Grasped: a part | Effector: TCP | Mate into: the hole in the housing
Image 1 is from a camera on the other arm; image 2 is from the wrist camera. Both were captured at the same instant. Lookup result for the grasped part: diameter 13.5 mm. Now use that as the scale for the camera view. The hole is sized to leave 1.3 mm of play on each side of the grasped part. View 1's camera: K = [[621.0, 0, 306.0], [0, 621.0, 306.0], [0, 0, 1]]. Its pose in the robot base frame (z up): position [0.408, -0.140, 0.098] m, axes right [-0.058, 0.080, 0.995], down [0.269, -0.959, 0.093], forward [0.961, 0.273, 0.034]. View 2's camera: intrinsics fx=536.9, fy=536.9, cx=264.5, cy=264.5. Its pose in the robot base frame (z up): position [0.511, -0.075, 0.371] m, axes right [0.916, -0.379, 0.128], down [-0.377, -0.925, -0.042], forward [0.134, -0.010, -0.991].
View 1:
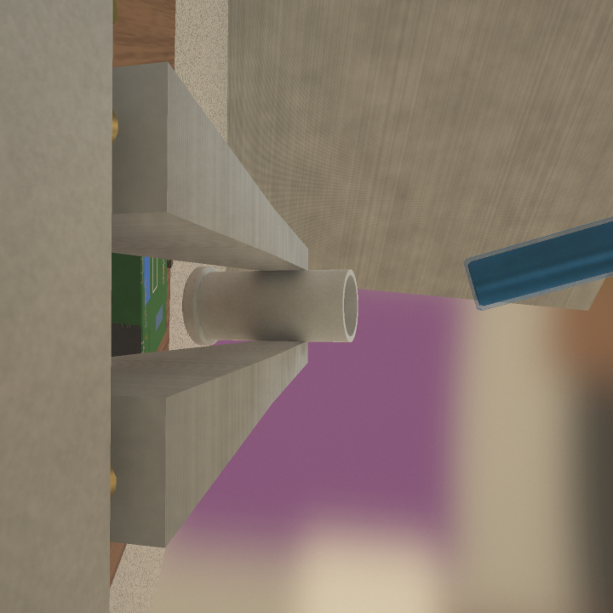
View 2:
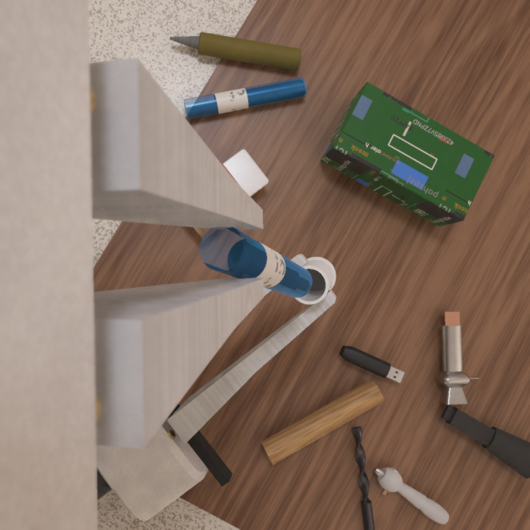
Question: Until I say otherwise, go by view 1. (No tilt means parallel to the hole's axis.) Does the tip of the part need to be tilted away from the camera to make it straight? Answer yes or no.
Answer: yes
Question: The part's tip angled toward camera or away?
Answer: toward
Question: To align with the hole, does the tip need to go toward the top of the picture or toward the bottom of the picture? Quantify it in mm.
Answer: Down, 5 mm
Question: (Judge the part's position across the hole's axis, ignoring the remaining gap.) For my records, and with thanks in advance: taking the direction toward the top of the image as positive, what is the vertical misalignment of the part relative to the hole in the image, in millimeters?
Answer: +5 mm
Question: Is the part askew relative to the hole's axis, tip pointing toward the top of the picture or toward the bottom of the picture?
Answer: Down
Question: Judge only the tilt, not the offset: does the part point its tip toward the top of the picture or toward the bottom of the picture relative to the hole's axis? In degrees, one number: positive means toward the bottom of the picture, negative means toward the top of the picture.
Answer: 15
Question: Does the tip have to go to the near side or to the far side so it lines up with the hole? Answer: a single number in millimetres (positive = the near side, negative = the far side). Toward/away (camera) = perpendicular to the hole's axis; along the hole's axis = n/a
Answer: 1
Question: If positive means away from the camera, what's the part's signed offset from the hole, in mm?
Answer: +1 mm
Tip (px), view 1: (470, 285)
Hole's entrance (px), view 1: (350, 305)
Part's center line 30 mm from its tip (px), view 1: (596, 250)
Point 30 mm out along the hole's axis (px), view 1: (470, 305)
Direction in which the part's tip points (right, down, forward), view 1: [-0.93, 0.27, 0.24]
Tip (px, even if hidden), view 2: (297, 282)
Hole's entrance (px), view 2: (309, 285)
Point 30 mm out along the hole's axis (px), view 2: (302, 293)
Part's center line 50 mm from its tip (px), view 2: (260, 265)
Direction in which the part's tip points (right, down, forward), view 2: [0.31, 0.15, 0.94]
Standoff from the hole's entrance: 30 mm
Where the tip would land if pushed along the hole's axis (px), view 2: (304, 275)
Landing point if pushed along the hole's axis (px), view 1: (351, 286)
